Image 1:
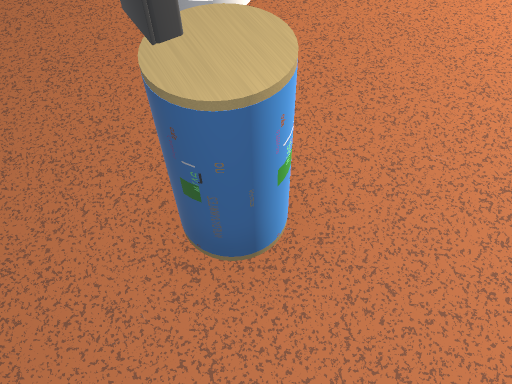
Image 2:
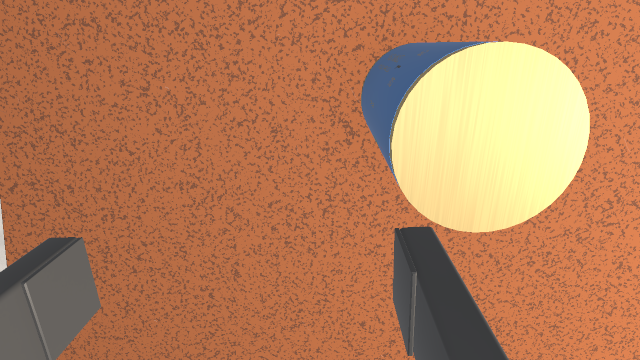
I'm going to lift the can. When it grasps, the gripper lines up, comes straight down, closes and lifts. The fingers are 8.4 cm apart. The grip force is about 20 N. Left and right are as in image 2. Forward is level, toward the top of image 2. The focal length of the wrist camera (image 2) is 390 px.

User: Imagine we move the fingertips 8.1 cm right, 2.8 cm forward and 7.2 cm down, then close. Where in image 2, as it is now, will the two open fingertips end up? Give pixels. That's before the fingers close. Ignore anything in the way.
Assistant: [363, 123] and [561, 116]

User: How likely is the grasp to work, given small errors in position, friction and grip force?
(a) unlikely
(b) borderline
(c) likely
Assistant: c
